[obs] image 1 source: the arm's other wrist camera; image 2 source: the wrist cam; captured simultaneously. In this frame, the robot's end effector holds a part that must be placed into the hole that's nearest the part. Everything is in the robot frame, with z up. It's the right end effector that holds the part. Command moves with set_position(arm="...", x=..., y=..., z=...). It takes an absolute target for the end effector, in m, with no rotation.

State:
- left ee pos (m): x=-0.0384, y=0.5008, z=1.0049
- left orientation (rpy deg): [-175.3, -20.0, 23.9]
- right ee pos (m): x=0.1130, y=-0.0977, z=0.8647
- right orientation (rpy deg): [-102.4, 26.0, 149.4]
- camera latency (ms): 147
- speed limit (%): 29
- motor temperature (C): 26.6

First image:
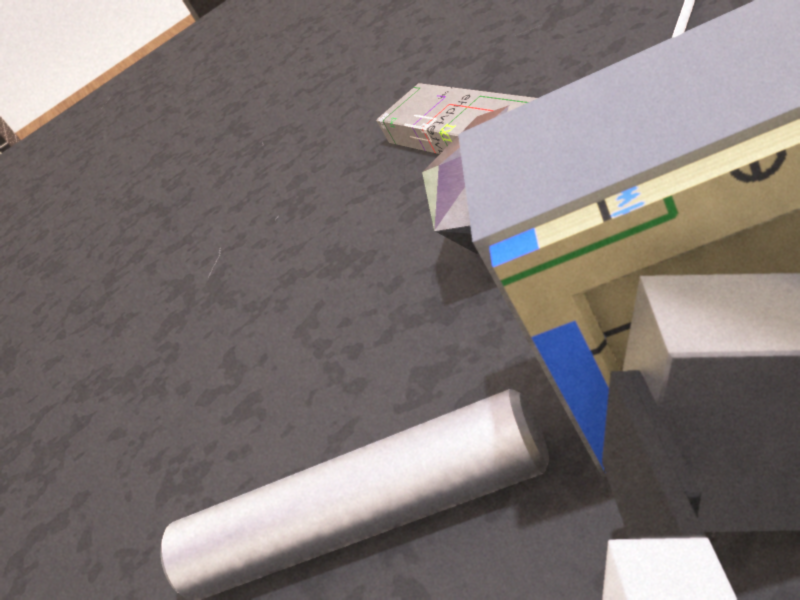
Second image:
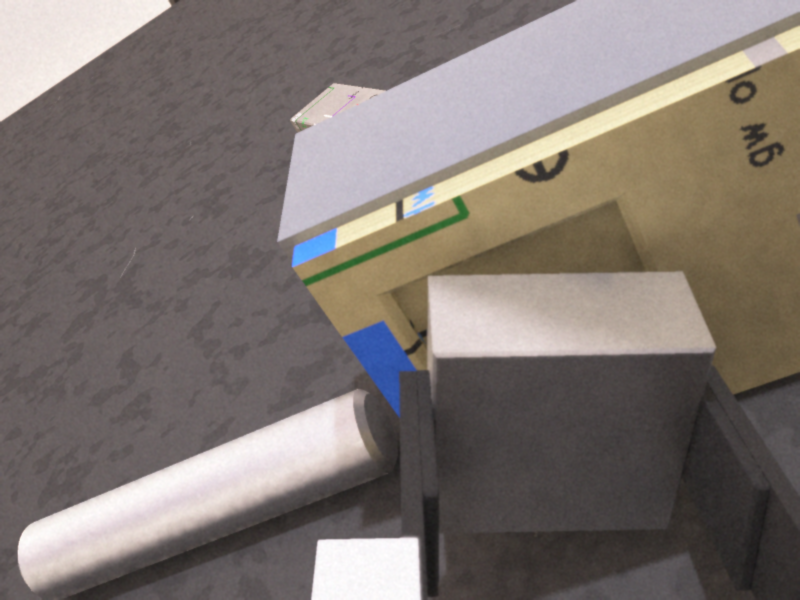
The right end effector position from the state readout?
x=0.1130, y=-0.0977, z=0.8647
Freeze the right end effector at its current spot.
set_position(arm="right", x=0.1130, y=-0.0977, z=0.8647)
